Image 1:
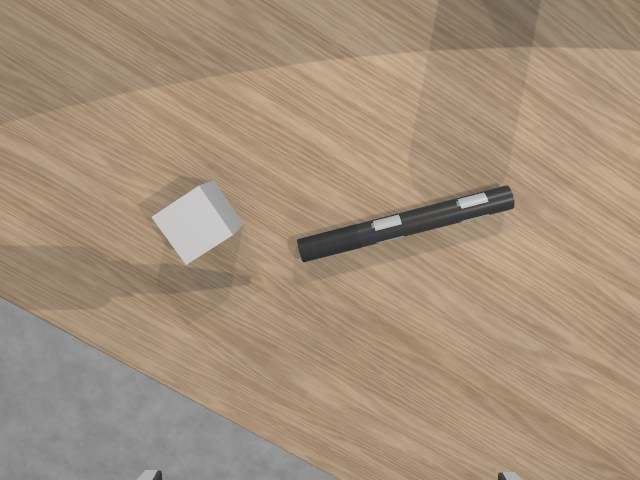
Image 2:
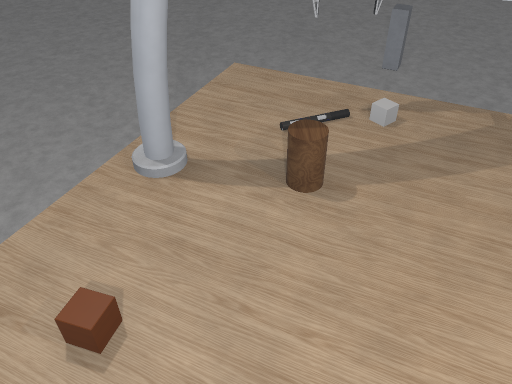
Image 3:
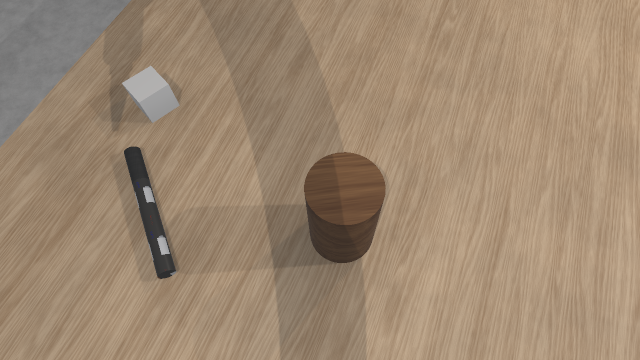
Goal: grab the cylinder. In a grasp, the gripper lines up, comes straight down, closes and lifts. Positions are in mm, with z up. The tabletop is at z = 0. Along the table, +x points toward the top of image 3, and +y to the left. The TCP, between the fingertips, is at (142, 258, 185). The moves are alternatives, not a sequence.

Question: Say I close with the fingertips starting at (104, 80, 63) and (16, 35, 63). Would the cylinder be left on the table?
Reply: Yes

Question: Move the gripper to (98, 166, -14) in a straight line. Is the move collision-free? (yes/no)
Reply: no

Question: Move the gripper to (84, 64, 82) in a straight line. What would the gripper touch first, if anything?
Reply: Nothing
